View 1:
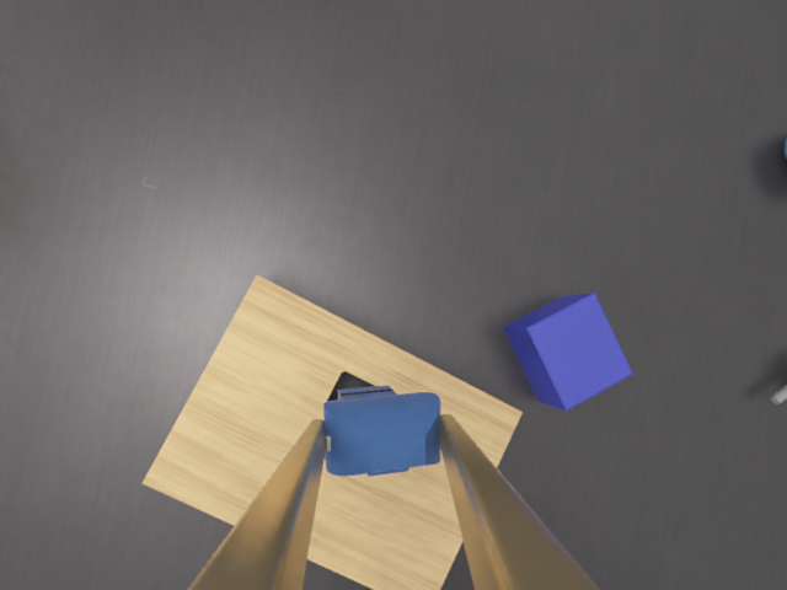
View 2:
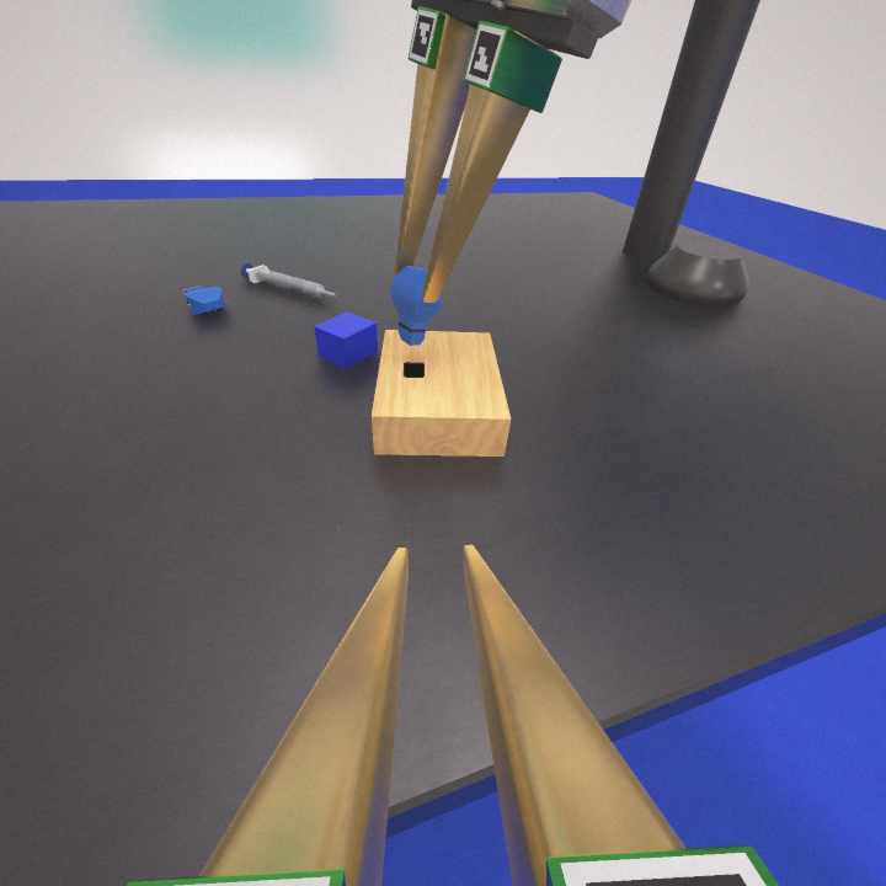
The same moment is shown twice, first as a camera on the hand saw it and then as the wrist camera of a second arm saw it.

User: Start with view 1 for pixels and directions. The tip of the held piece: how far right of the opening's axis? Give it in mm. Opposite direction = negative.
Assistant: -1.0

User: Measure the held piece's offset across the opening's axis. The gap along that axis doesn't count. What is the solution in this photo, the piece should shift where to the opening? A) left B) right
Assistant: B

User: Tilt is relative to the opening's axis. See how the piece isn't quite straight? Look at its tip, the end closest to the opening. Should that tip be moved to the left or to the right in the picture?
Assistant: Right

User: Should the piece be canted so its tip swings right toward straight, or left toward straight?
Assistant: Right

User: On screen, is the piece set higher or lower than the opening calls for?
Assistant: higher

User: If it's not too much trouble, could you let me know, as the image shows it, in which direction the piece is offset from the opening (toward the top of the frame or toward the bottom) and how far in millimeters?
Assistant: Toward the top of the frame, 2.7 mm

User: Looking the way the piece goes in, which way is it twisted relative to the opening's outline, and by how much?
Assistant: Counterclockwise, 30.1°

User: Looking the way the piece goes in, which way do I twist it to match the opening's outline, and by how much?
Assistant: Clockwise, 30.1°

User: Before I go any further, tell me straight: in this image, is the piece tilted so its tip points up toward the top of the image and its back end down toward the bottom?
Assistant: Yes

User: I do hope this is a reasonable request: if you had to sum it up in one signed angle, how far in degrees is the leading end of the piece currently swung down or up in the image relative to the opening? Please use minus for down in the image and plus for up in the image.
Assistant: +9.7°
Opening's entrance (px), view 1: [358, 398]
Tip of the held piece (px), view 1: [360, 398]
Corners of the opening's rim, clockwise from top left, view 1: [343, 371], [389, 394], [373, 426], [327, 403]
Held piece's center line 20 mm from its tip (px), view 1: [377, 423]
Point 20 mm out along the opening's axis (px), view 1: [364, 409]
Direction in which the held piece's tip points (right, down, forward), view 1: [-0.26, -0.11, 0.96]
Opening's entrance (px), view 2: [413, 369]
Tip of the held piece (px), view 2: [410, 342]
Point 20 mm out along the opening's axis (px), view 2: [414, 338]
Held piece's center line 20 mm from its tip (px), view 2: [414, 305]
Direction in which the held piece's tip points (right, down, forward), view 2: [-0.14, 0.86, 0.48]
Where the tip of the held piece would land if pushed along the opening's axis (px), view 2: [410, 371]
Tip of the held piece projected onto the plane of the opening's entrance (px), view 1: [355, 390]

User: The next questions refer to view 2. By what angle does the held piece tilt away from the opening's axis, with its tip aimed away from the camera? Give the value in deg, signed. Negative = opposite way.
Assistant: -10.2

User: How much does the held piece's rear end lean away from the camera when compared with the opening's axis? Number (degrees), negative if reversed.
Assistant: 10.2
